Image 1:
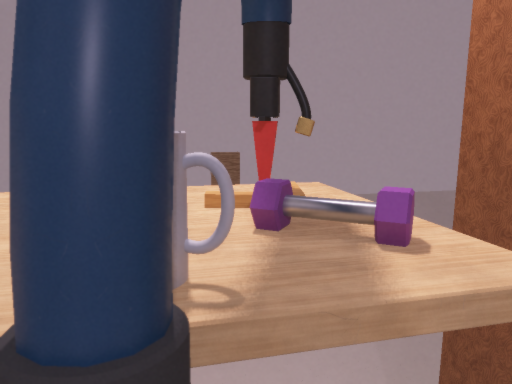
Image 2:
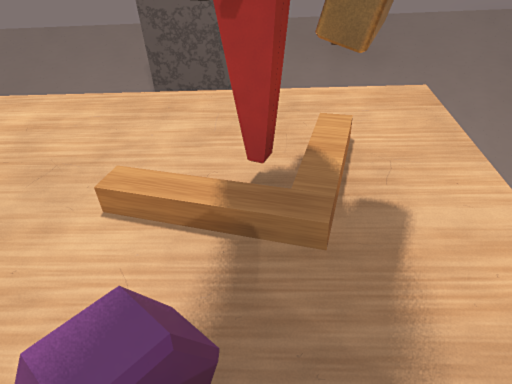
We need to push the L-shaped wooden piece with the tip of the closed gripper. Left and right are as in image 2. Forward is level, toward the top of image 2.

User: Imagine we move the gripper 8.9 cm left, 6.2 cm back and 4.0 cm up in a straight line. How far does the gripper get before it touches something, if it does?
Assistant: All the way
